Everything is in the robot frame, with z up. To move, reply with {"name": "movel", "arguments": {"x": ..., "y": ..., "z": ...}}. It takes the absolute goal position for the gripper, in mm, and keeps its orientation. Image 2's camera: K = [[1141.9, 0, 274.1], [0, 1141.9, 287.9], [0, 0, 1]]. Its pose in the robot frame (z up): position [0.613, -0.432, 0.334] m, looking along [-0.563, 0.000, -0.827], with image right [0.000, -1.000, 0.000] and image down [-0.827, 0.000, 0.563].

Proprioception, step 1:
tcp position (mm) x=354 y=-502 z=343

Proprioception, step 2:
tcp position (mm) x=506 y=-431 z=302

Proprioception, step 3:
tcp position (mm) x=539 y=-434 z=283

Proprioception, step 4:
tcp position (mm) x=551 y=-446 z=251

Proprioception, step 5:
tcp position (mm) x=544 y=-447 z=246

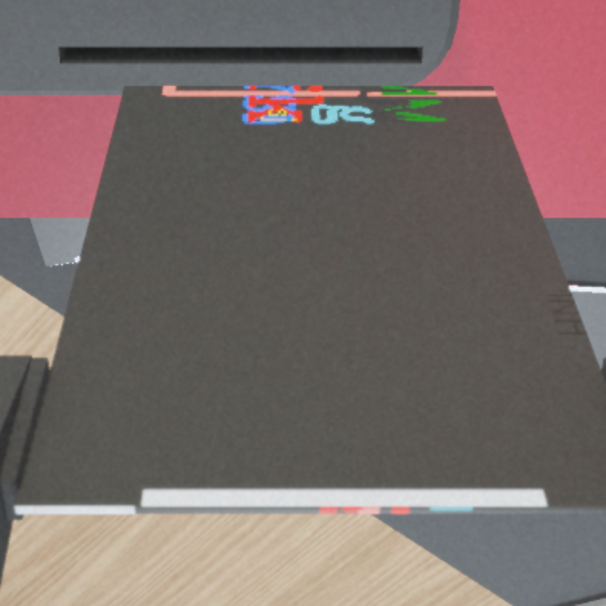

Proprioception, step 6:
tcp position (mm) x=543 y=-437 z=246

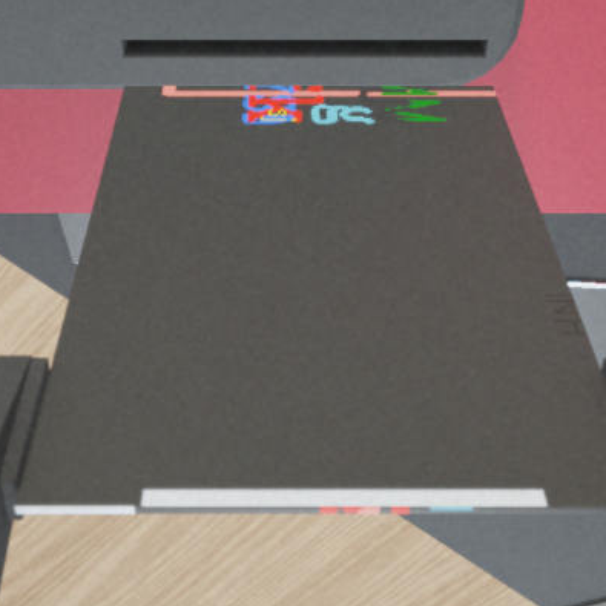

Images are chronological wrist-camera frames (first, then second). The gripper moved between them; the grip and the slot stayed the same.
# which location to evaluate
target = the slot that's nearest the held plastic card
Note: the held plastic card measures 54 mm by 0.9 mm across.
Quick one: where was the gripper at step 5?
x=544 y=-447 z=246

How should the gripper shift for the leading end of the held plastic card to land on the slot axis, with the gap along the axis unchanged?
{"name": "movel", "arguments": {"x": 545, "y": -437, "z": 246}}

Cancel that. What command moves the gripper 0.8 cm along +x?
{"name": "movel", "arguments": {"x": 551, "y": -437, "z": 246}}
